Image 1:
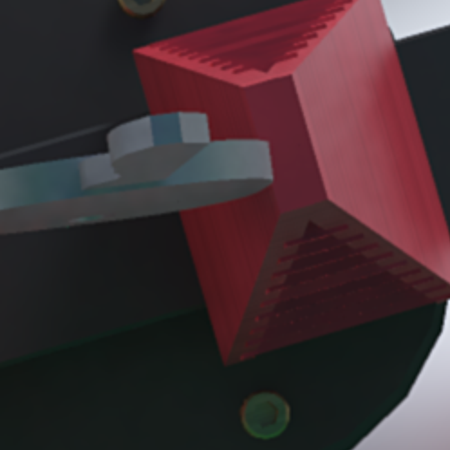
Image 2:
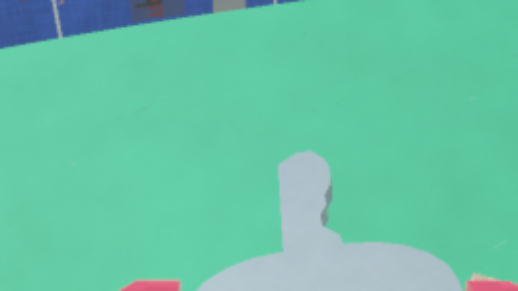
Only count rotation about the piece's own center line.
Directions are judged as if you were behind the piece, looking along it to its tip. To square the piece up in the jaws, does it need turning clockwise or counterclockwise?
Clockwise
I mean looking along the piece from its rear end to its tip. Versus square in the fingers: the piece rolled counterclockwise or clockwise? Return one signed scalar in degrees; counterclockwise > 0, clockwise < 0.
9
